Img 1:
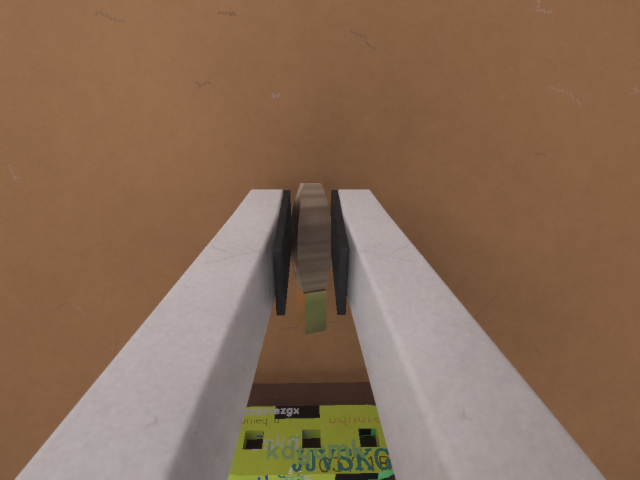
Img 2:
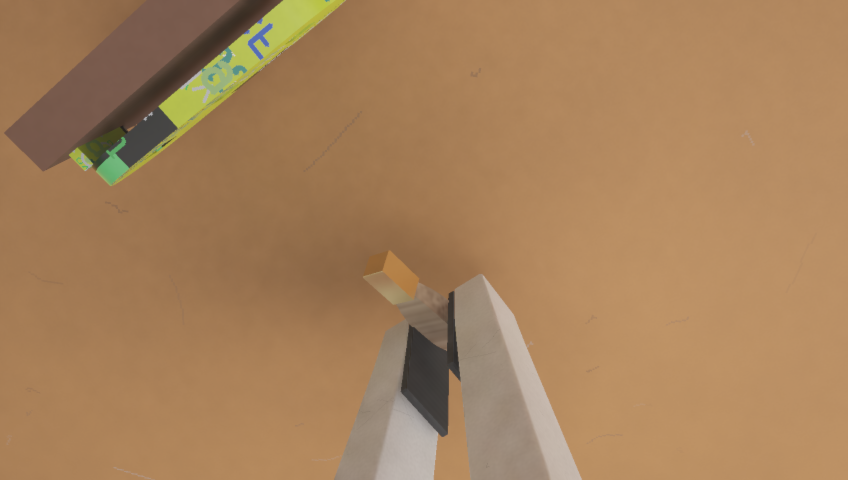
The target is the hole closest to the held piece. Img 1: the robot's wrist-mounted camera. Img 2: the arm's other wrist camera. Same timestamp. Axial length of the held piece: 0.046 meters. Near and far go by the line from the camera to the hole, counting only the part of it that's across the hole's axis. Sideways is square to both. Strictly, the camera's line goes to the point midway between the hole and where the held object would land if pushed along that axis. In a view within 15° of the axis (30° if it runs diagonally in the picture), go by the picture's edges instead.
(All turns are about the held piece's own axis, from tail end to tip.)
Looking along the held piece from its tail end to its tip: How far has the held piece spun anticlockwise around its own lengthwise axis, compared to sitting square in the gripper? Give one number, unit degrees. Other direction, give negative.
23
